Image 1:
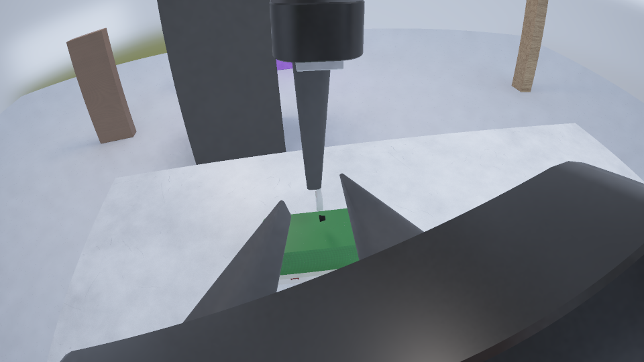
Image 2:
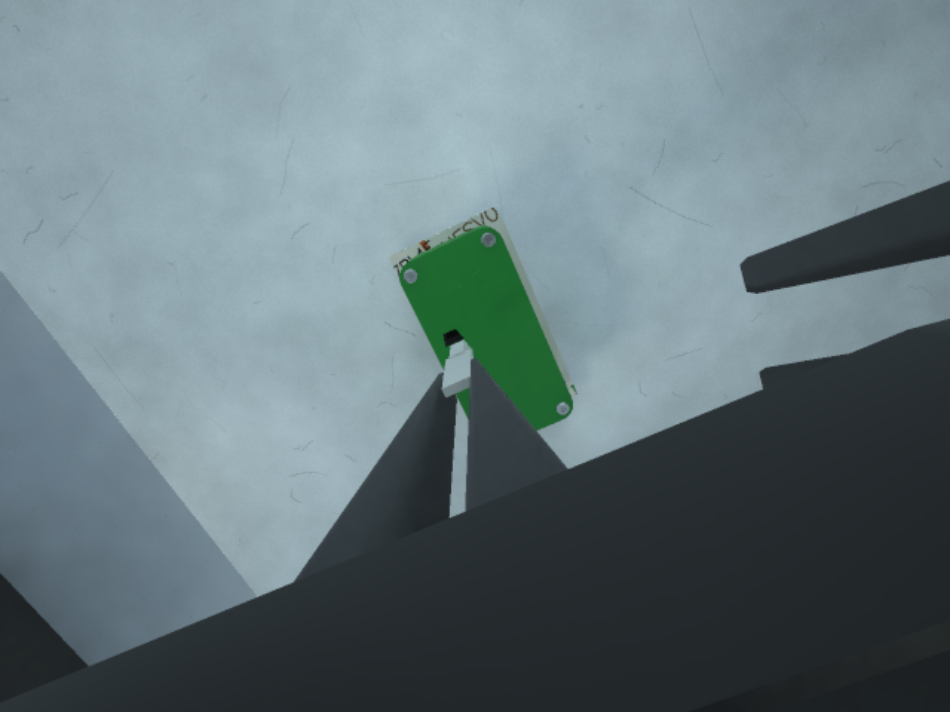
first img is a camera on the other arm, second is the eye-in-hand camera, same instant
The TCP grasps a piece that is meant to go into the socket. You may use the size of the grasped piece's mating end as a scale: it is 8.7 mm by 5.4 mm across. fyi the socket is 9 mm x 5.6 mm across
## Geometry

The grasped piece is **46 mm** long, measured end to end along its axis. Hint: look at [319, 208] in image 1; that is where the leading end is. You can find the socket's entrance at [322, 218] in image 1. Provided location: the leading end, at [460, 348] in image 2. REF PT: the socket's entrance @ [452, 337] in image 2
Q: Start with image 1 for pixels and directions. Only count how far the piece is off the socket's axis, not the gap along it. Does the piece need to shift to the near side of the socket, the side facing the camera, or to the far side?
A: far
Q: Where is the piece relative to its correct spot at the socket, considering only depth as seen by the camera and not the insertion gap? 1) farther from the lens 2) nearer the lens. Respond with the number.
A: 2
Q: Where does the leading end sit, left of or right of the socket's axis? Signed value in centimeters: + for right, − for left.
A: -0.20
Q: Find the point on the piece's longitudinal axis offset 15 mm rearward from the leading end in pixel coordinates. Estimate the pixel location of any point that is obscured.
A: [318, 195]
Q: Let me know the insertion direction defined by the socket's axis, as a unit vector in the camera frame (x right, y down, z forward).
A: [0.04, 0.79, 0.62]
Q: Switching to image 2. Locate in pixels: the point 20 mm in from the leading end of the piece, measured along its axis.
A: [459, 362]
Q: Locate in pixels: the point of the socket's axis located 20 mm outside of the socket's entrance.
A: [450, 349]
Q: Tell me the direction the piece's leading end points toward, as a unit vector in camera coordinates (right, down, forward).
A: [-0.02, -0.27, 0.96]
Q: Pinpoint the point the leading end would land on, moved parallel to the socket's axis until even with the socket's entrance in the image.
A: [460, 339]
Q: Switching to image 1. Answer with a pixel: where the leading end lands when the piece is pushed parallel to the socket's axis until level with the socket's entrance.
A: [320, 220]
